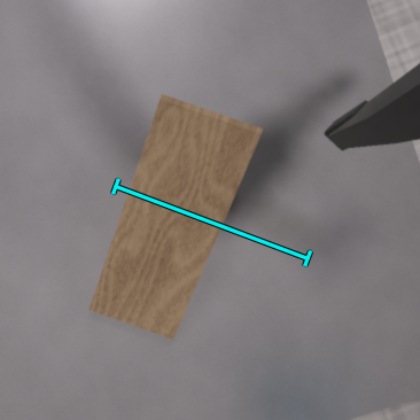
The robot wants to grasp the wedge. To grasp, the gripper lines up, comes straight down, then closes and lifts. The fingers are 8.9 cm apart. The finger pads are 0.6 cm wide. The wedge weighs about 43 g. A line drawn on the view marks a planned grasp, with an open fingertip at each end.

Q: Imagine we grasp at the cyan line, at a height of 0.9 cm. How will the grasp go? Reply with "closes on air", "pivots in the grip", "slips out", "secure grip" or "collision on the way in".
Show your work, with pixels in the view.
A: Open fingertips: (115, 186) and (307, 258)
Way in: clear.
The fingers overlap it by 1.7 cm from their tips.
Width at the pads: 3.9 cm
Once gripped, the pads press on it head-on.
Weight: about 43 g
Center of mass: (175, 201), 0.2 cm horizontally from the middle of where it's gripped
The pads can hold that.
Answer: secure grip
